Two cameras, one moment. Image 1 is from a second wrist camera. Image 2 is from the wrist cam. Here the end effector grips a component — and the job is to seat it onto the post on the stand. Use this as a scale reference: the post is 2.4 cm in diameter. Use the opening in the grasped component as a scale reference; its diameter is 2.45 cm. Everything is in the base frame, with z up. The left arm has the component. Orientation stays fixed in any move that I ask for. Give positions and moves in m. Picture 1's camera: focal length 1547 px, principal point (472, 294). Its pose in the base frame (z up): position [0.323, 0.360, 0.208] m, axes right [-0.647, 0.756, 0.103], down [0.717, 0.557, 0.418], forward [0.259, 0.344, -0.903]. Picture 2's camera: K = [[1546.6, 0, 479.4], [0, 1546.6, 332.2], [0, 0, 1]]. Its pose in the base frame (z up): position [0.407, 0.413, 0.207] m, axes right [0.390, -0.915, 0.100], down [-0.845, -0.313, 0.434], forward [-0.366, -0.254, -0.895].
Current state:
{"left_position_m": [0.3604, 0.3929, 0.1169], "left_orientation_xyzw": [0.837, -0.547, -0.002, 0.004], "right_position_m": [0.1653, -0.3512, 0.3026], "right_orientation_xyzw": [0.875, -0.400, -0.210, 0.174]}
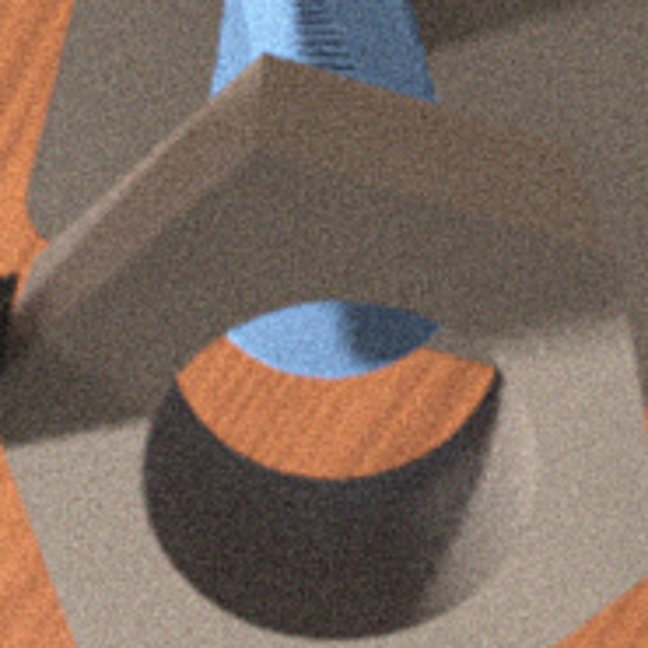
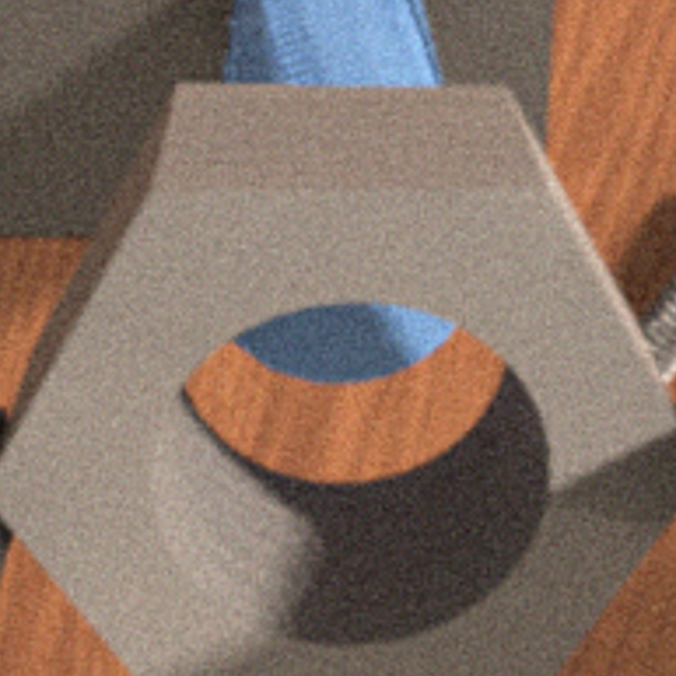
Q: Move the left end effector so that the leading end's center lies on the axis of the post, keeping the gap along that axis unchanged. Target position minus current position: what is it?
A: [-0.0001, 0.0000, 0.0000]
